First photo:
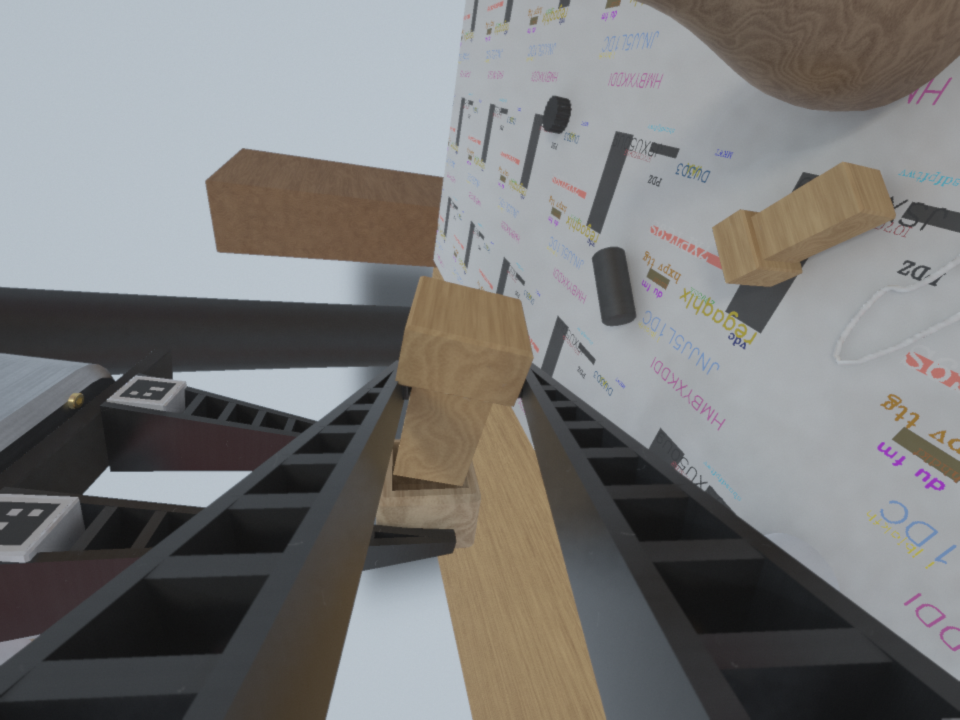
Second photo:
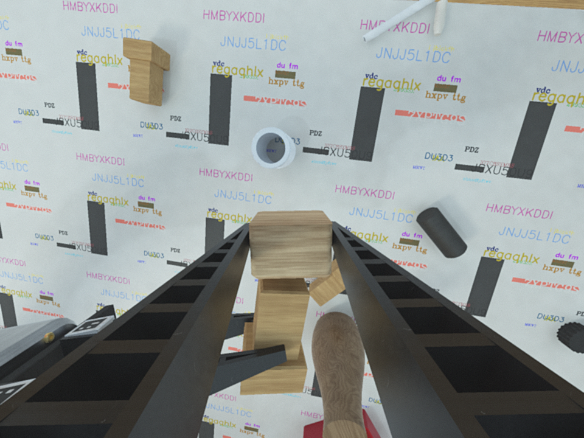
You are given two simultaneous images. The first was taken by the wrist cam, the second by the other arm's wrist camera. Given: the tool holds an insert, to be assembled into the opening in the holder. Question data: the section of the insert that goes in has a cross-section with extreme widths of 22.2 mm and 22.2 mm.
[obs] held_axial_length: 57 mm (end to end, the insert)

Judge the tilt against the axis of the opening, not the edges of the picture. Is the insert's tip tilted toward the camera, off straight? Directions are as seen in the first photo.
No.
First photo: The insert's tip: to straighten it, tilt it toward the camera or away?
Toward, by 8°.
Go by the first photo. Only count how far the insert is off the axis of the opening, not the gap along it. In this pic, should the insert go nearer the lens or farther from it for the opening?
Farther
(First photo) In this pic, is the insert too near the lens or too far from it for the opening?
Too near
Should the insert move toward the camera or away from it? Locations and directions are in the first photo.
away
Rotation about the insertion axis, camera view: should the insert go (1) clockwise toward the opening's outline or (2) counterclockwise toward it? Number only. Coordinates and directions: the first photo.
2
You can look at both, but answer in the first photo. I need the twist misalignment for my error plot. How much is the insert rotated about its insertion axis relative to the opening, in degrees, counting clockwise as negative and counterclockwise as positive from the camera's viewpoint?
-8°
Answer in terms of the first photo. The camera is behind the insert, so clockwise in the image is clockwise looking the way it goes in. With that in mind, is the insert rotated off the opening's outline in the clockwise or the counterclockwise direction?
It's rotated off in the clockwise direction.
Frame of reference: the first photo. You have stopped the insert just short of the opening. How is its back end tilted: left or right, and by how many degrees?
Right, 8°
